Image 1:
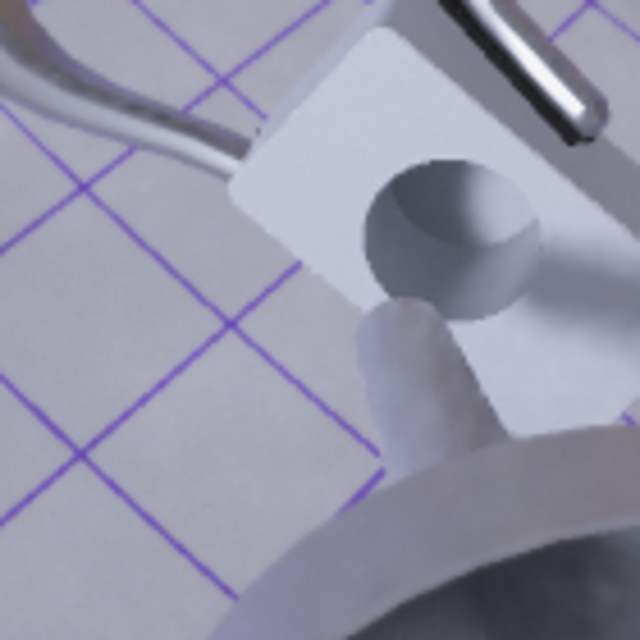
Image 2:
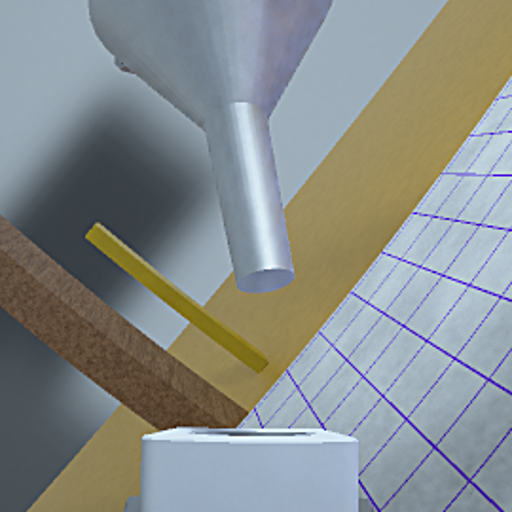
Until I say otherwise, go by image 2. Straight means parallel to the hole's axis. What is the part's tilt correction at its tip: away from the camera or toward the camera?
The tip needs 13° away from the camera.

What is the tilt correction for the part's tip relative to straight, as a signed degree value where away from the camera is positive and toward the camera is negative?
+13°

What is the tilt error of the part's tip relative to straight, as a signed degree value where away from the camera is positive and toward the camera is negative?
-13°

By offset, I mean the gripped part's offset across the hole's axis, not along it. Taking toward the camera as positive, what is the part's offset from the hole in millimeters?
2.0 mm

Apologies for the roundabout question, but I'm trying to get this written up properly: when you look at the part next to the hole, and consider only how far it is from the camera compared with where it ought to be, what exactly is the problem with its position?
It's too close to the camera

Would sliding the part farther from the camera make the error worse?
No

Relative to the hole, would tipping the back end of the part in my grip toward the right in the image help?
Yes

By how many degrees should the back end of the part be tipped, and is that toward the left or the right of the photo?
10°, toward the right.

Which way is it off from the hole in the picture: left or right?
Right

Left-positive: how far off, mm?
-2.1 mm
